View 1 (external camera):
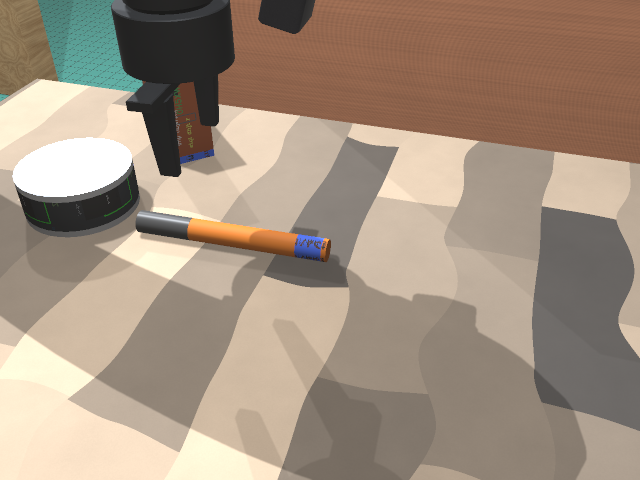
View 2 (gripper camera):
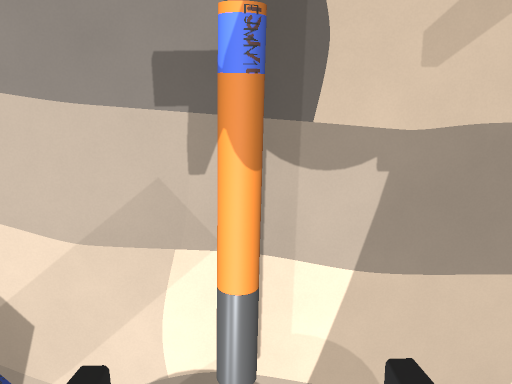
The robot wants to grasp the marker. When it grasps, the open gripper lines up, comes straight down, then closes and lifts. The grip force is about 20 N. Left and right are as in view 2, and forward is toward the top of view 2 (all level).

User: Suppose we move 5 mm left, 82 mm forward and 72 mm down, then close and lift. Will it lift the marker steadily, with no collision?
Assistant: Yes
